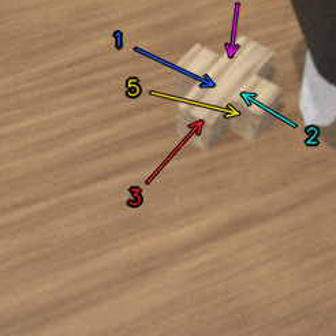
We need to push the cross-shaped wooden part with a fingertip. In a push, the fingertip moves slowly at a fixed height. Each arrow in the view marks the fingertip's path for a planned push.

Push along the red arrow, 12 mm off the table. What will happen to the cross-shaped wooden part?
It slides along with almost no turn.
